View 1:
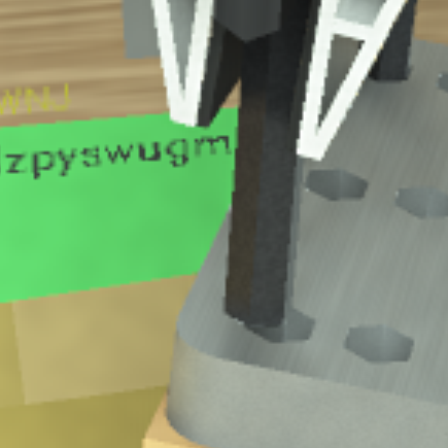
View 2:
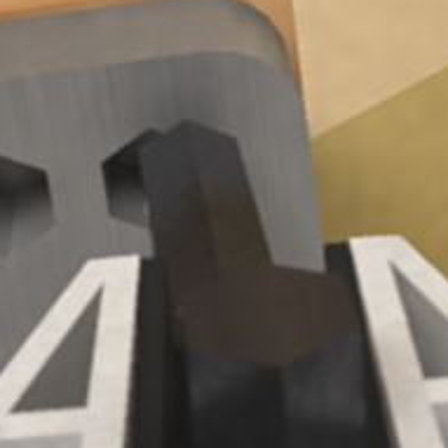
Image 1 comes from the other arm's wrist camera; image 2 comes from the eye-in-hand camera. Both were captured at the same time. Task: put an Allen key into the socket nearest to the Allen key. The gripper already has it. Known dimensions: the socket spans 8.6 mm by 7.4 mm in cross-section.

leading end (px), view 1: (257, 312)
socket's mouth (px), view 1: (280, 323)
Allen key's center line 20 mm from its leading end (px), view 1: (270, 150)
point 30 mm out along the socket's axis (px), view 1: (313, 81)
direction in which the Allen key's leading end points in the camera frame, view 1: [-0.09, 0.94, 0.34]
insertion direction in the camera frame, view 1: [-0.13, 0.93, 0.34]
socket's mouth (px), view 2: (157, 182)
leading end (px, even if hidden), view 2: (189, 166)
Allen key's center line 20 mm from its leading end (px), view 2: (224, 323)
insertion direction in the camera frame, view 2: [-0.09, -0.30, 0.95]
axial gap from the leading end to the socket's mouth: 2 mm
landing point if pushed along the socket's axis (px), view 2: (187, 154)
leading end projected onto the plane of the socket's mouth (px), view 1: (255, 327)

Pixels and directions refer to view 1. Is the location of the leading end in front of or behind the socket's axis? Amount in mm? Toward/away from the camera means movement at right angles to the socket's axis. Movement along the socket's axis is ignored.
in front, 1 mm

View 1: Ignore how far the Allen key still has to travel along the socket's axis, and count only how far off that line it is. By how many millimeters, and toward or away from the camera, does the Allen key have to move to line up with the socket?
1 mm away from the camera.

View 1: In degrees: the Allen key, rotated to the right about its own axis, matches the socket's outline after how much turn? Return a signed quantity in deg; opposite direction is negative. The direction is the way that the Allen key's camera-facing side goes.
3

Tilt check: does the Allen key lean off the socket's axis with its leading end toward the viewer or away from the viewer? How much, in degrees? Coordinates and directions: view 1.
0 deg

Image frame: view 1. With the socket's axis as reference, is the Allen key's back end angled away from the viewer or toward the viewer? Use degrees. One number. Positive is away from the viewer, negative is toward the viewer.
0

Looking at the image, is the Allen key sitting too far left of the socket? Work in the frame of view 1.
Yes

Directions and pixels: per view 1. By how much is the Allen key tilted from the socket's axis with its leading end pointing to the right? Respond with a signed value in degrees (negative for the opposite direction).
3

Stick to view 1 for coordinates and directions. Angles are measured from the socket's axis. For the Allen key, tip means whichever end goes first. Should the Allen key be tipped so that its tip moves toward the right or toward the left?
Its tip should move toward the left.

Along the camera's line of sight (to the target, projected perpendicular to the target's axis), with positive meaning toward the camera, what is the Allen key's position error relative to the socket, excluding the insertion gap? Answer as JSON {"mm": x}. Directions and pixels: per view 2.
{"mm": 2}
